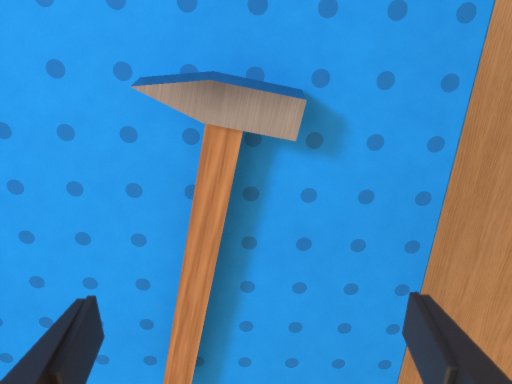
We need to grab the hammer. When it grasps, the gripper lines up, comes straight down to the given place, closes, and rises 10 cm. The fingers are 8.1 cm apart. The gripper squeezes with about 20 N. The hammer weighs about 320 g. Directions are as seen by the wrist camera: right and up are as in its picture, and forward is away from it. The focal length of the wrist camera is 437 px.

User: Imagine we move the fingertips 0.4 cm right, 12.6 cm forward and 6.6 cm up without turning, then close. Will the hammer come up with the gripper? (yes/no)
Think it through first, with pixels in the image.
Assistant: Open fingertips: [188, 132] and [334, 131]
Their height above the table: 1.0 cm
Way in: clear.
The fingers overlap it by 1.3 cm from their tips.
Width at the pads: 5.1 cm
Once gripped, the pads press on it about 10° from head-on.
Weight: about 320 g
Center of mass: [228, 129], 1.3 cm horizontally from the middle of where it's gripped
The pads can hold that.
Answer: yes

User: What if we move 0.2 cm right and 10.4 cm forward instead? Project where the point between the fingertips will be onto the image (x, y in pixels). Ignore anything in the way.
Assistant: [258, 256]

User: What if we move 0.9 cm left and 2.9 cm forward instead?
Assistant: [227, 289]

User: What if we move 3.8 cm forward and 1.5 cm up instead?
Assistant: [254, 240]

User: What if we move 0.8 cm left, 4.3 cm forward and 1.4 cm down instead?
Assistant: [232, 319]

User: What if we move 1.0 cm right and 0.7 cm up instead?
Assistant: [289, 288]

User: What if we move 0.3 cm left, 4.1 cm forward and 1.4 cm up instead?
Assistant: [245, 244]

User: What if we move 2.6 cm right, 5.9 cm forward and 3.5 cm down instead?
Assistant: [318, 360]
